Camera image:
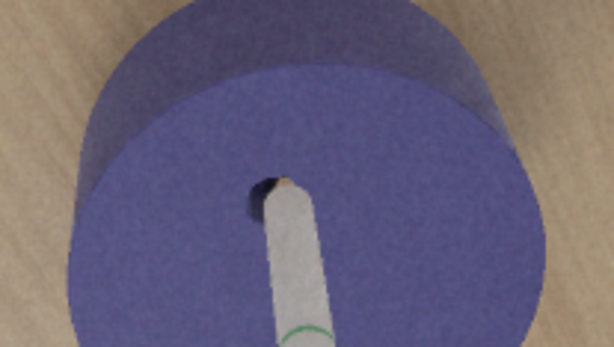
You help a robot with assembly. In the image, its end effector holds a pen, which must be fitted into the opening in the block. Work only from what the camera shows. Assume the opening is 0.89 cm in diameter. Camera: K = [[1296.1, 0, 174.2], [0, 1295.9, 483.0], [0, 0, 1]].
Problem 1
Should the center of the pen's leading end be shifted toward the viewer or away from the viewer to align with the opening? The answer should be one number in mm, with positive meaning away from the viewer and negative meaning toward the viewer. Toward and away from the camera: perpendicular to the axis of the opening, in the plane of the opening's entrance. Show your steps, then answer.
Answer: Leading end at [283, 176], opening at [272, 202]
Gap along the axis ≈ 11.8 mm
Pushed straight in, it lands at [279, 143]
Its miss has a component of 57.1 px toward the viewer
Scale that way ≈ 5.32 px/mm
Offset = 57.1 / 5.32 = 10.7 mm
So: 10.7
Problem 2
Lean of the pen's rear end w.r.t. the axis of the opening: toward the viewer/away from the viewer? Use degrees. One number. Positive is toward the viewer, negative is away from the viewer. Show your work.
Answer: If it were straight, the pen would be seen about 28° from end-on
It's seen about 28° from end-on
Its rear end leans 28 - 28 = 0°
So: 0
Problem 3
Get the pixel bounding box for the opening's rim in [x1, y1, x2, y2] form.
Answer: [247, 178, 298, 224]
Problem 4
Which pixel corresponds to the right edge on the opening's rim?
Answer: [298, 198]
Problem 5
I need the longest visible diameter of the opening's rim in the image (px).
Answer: 52
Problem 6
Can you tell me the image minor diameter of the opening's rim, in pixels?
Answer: 46
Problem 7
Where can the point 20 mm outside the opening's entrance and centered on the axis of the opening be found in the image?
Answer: [280, 262]
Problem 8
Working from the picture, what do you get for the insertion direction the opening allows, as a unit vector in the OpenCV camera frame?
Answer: [0.00, -0.65, 0.76]
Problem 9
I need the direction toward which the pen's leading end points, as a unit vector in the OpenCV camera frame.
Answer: [0.00, -0.65, 0.76]
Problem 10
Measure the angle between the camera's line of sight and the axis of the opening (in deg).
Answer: 29
